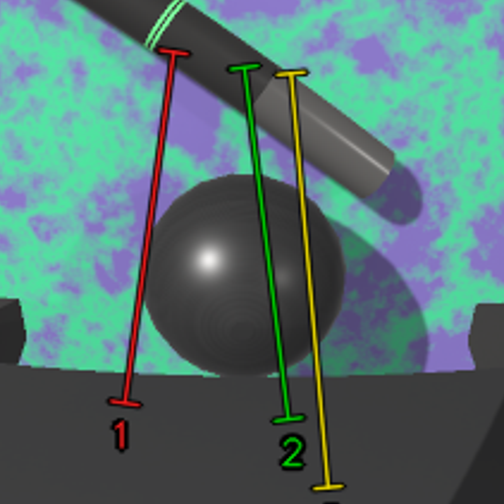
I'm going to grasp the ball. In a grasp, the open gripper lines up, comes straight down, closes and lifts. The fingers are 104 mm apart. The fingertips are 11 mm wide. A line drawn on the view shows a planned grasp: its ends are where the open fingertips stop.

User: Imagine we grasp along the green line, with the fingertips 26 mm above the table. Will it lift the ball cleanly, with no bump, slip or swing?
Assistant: Yes
